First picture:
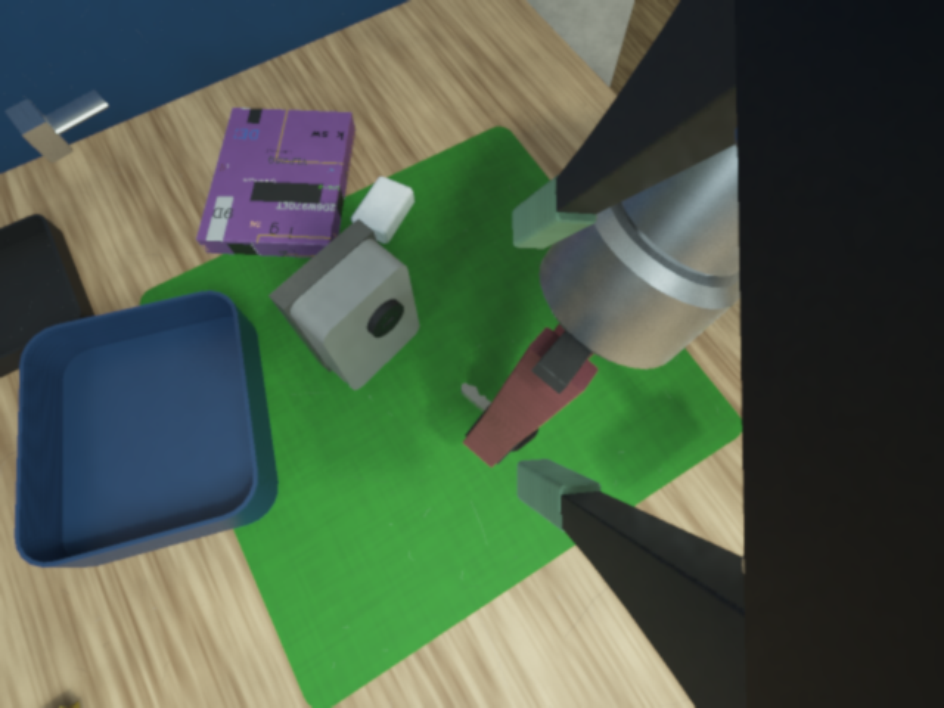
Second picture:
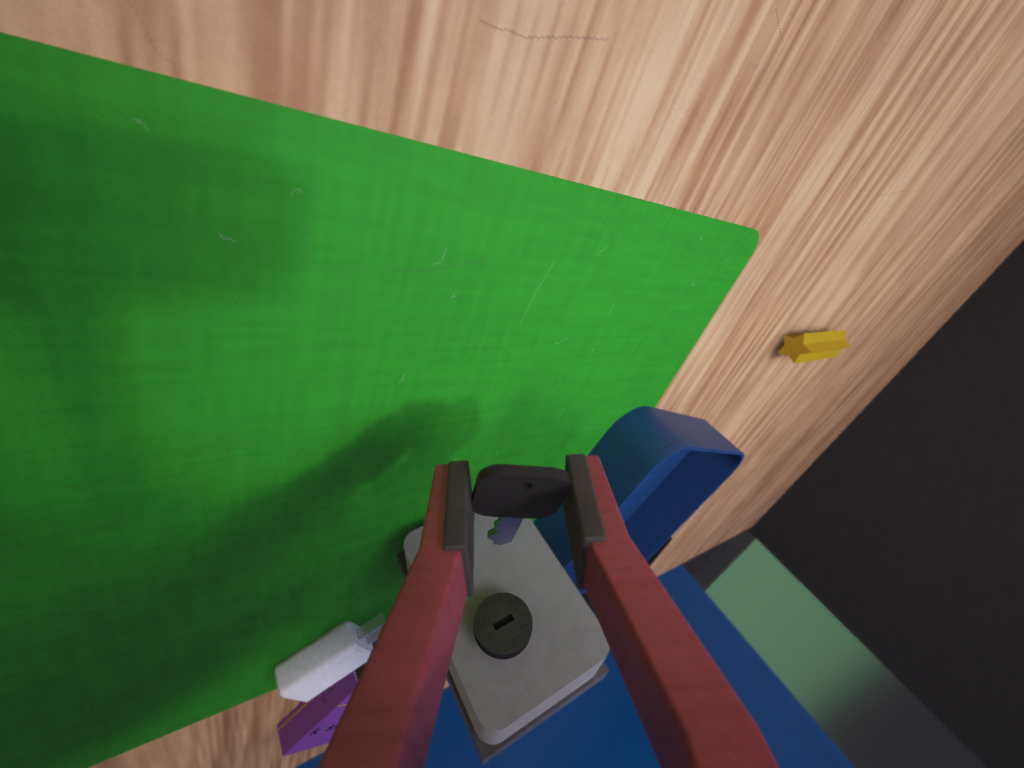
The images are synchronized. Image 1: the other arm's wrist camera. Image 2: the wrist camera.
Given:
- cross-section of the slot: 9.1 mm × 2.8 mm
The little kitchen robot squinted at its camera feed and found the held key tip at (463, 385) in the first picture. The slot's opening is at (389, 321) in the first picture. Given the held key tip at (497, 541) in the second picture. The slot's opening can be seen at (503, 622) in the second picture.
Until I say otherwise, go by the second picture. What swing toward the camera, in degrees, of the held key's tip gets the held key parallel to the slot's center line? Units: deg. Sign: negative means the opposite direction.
+6
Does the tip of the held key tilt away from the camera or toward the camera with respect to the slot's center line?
Away
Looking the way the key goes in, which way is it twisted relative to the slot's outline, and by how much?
Clockwise, 27°
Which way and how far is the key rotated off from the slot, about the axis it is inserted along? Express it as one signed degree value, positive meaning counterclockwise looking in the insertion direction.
-27°
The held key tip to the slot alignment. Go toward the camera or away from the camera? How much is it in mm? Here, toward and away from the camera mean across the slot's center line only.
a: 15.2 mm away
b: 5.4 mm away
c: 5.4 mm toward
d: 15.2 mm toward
c
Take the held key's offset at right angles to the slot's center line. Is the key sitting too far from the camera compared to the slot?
Yes
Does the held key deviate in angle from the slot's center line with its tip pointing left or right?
Left
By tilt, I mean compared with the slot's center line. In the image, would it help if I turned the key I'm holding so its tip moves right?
Yes
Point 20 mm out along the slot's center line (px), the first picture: (413, 342)
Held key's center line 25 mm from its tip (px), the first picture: (494, 412)
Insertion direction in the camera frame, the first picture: [-0.74, -0.62, 0.24]
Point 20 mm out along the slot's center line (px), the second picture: (506, 602)
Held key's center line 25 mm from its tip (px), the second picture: (511, 511)
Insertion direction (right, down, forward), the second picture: [-0.07, 0.73, 0.68]
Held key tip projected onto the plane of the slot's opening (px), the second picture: (490, 607)
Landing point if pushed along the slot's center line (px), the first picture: (393, 325)
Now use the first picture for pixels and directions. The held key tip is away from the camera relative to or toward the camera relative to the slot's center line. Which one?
Away
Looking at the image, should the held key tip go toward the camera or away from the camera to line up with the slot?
Toward
